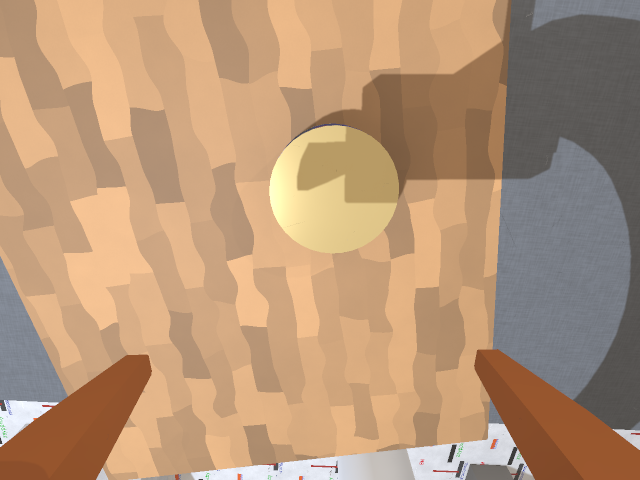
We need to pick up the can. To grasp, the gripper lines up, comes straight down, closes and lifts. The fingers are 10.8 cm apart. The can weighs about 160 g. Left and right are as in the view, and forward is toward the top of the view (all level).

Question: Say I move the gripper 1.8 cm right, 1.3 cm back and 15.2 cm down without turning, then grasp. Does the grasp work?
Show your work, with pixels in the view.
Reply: Open fingertips: (265, 240) and (409, 238)
Their height above the table: 1.3 cm
Way in: clear.
The fingers overlap it by 2.2 cm from their tips.
They meet a corner or a slope.
That's too steep for friction to hold.
Answer: No

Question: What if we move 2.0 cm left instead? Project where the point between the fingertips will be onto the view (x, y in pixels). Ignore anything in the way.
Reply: (254, 361)

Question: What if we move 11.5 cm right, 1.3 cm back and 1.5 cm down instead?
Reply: (608, 358)

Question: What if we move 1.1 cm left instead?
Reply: (280, 361)

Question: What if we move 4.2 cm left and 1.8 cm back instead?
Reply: (193, 404)
